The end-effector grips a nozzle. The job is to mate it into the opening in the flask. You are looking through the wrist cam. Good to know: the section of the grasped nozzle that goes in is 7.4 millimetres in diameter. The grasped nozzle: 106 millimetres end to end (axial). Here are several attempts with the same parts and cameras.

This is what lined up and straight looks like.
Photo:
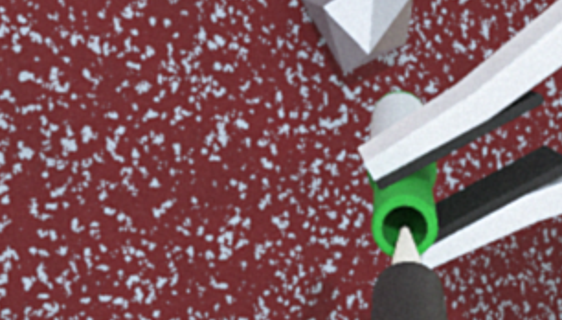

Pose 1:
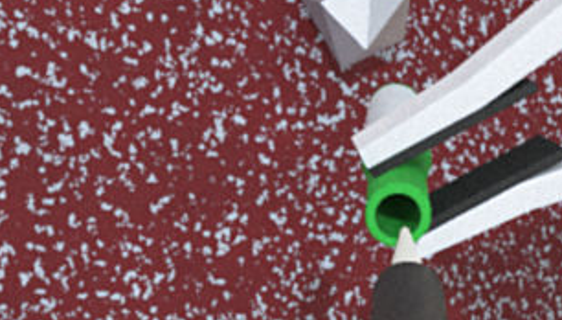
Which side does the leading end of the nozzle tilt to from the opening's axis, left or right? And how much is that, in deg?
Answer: 0.0 degrees

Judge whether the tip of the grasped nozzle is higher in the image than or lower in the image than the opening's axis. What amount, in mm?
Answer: Lower, 2.3 mm

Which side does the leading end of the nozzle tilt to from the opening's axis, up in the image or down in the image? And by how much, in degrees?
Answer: 0.0 degrees
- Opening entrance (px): (398,215)
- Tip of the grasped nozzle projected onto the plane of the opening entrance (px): (404,227)

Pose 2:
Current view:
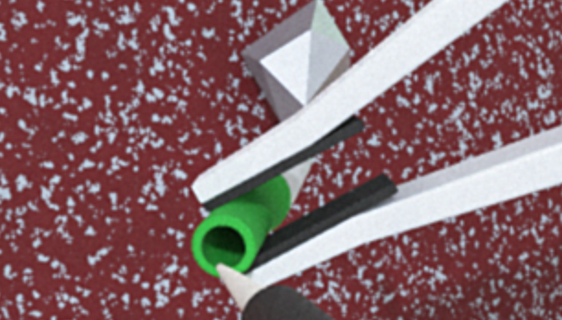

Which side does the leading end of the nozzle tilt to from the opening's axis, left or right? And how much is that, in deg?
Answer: Left, 20.9 degrees

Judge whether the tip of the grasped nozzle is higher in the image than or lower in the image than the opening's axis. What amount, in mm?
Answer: Lower, 0.6 mm

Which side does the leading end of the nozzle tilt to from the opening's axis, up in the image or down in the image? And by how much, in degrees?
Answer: Down, 0.4 degrees
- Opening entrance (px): (223,247)
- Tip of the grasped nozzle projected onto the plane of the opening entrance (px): (231,250)

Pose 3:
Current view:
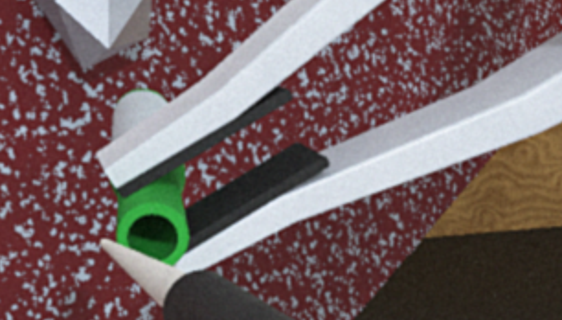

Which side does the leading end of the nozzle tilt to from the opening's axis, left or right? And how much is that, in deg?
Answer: Left, 20.9 degrees
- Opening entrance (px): (152,238)
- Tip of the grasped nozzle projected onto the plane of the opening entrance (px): (104,239)

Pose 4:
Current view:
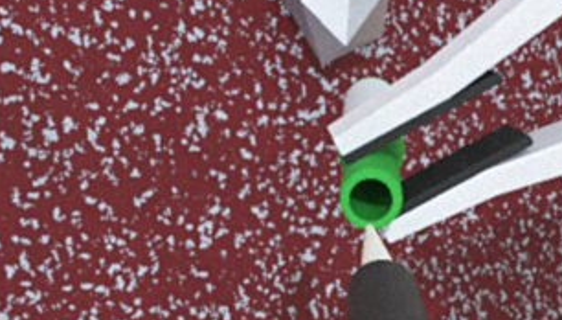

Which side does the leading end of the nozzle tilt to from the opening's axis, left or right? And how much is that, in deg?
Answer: Left, 3.1 degrees

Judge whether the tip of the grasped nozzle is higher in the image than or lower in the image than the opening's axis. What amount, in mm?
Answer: Lower, 1.8 mm

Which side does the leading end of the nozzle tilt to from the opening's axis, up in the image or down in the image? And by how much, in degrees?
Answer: Up, 0.3 degrees
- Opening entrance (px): (370,199)
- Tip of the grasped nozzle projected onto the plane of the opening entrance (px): (369,208)

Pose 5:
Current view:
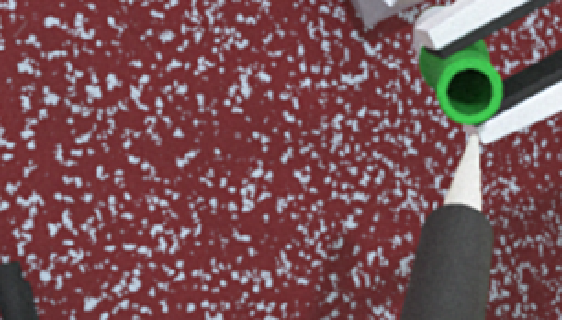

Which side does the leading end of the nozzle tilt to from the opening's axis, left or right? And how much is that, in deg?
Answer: Right, 7.6 degrees

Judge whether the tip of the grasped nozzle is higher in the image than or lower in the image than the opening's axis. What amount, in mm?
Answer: Lower, 6.7 mm

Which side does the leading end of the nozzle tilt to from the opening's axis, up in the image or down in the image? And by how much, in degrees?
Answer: Up, 11.9 degrees
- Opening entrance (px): (469,91)
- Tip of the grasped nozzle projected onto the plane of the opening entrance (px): (469,127)
